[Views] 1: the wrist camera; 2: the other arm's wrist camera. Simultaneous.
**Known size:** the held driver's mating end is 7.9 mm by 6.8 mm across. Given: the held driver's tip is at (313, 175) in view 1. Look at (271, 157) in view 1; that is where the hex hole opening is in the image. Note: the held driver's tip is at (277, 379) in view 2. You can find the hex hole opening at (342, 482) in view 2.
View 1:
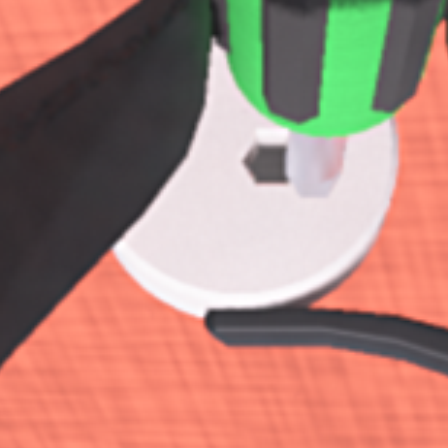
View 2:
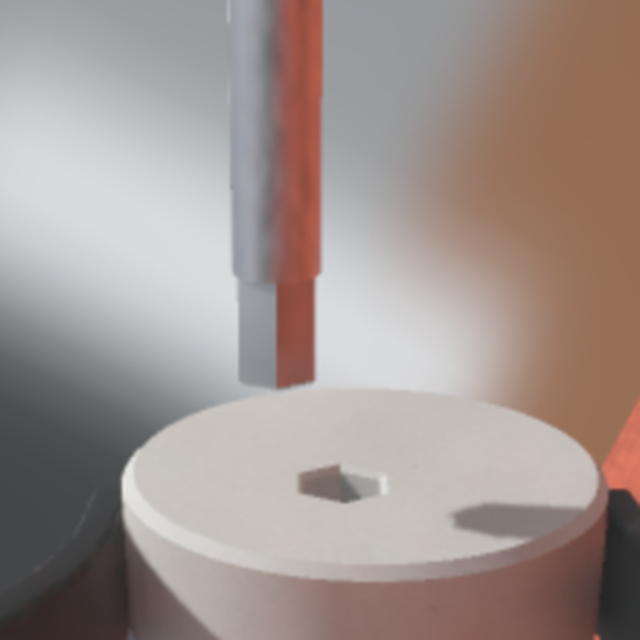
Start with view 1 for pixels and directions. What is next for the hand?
Shift the held driver 6.4 mm to the left and 6.1 mm away from the viewer. Then guide it straight in.
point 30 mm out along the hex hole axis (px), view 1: (272, 94)
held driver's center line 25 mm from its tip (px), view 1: (318, 122)
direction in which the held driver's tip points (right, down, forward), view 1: [0.01, 0.40, 0.92]
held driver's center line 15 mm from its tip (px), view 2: (276, 216)
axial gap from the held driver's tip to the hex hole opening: 12.8 mm
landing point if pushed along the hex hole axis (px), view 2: (277, 507)
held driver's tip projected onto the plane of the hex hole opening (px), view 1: (311, 198)
